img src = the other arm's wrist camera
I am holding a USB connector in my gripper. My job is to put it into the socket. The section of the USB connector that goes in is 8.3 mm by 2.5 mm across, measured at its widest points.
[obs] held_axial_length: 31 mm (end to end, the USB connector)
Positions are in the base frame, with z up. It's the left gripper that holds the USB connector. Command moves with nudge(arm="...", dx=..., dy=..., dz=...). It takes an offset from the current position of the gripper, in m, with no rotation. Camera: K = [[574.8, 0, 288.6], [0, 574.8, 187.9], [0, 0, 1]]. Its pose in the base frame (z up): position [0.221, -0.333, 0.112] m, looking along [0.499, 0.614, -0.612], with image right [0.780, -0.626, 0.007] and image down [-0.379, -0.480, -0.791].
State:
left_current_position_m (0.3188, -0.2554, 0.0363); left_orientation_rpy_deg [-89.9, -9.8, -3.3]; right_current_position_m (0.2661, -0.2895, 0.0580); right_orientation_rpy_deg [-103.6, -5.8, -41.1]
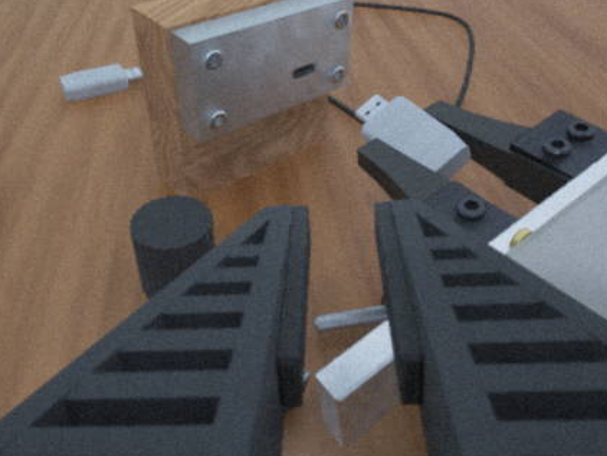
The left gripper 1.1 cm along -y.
nudge(arm="left", dx=0.0000, dy=-0.0110, dz=0.0000)
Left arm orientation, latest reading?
[-89.9, -9.8, -3.3]
